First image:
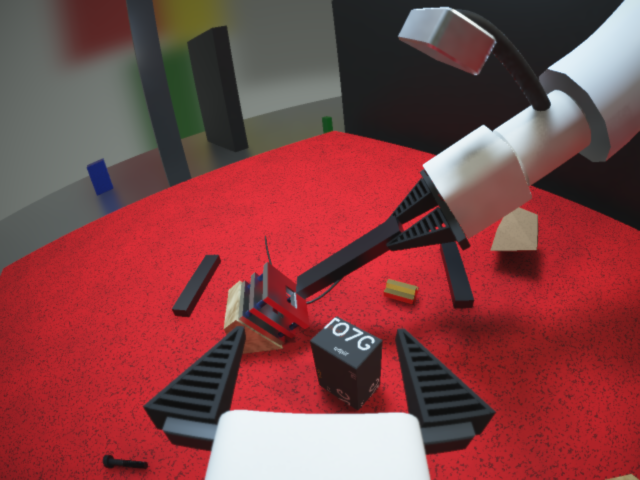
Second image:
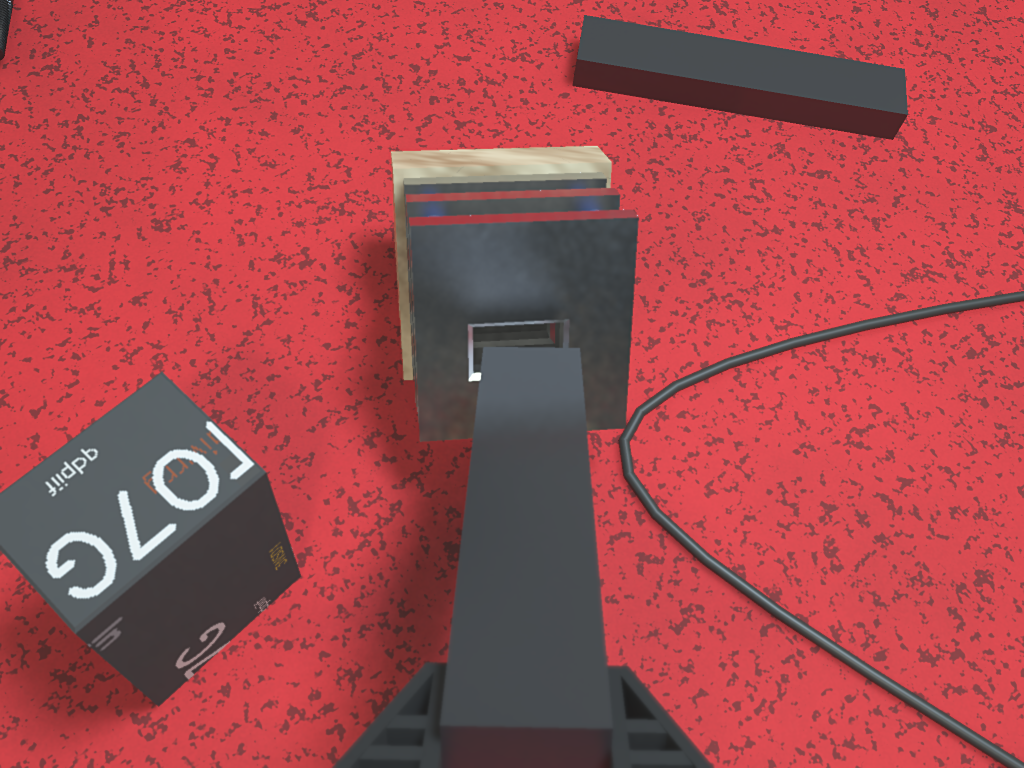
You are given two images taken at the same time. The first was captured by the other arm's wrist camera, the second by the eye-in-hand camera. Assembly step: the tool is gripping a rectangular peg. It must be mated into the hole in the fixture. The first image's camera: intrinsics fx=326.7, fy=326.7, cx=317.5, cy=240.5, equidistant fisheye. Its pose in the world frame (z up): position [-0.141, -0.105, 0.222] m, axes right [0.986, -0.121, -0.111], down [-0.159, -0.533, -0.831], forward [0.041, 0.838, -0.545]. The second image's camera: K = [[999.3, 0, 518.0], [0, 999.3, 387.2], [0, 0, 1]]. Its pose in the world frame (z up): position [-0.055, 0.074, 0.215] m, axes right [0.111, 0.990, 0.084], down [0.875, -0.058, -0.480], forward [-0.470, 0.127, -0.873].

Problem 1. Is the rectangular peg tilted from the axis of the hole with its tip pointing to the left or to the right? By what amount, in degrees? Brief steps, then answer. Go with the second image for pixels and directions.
Tip at (531, 371)
50 mm back along its center line: (529, 518)
If it were straight, that would be at (580, 514)
The difference has a component of 49.8 px to the left
At about 6.56 px/mm, that's 49.8 / 6.56 = 7.6 mm
Its rear end leans asin(7.6 / 50) = 9° that way, so its tip points to the right
Answer: 9 deg right
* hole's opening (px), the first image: (291, 296)
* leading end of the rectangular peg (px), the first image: (300, 288)
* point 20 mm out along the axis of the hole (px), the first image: (308, 283)
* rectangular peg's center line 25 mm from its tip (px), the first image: (323, 274)
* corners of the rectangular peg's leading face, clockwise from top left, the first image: (296, 276), (305, 283), (304, 299), (295, 293)
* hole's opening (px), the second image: (518, 350)
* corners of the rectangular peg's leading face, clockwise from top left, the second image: (483, 346), (579, 348), (578, 395), (483, 394)
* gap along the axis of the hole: 11.5 mm
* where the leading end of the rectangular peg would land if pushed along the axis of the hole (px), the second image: (522, 347)
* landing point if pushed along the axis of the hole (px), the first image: (290, 295)
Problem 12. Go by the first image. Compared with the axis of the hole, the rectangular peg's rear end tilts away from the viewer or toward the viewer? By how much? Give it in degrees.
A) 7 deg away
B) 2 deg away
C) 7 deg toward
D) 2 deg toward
C
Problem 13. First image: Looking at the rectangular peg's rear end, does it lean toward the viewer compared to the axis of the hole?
yes
